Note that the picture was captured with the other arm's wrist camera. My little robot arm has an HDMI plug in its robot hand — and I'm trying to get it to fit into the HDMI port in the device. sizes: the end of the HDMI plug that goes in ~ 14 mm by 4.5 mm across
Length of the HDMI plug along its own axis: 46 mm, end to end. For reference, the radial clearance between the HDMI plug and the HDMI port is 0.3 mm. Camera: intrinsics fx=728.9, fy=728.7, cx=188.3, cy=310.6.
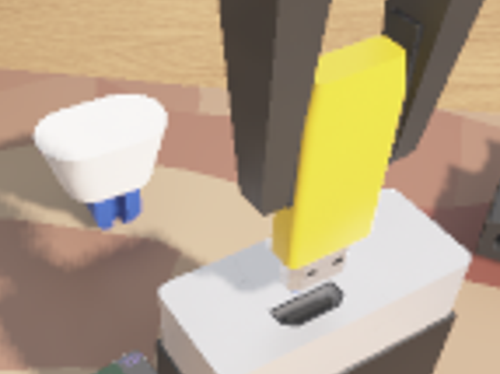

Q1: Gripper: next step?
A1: It's lined up and straight, so guide it straight in.

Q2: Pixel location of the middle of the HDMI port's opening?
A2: x=309, y=305

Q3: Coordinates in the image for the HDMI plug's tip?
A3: x=315, y=274

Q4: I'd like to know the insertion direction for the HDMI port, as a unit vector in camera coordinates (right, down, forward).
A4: [0.02, 0.64, 0.77]

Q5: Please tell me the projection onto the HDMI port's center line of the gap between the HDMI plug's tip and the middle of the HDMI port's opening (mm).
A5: 9.3 mm

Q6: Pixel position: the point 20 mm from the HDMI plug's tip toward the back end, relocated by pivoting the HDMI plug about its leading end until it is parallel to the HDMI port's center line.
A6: x=328, y=196

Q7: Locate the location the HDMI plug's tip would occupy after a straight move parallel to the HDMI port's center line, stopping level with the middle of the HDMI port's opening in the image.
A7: x=309, y=305

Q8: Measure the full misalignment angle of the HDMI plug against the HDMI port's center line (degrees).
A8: 0°
